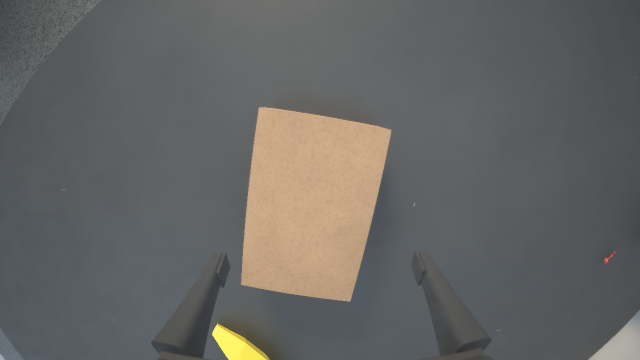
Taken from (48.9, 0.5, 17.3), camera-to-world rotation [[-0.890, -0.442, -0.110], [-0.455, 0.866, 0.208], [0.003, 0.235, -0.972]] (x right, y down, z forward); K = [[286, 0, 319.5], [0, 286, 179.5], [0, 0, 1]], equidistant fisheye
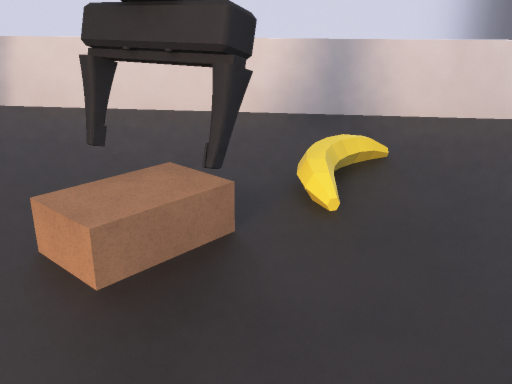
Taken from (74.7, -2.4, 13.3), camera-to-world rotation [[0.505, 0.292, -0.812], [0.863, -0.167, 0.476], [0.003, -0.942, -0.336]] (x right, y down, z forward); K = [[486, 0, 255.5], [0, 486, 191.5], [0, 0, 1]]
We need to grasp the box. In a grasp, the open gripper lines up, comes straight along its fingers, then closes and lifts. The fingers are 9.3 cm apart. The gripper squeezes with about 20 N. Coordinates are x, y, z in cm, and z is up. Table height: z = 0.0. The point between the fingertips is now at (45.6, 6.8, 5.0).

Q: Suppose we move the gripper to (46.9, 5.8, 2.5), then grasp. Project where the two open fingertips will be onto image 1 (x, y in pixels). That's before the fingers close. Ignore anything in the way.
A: (227, 215) and (391, 214)

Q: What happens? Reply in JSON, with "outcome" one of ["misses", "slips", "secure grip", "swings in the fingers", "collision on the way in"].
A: {"outcome": "secure grip"}
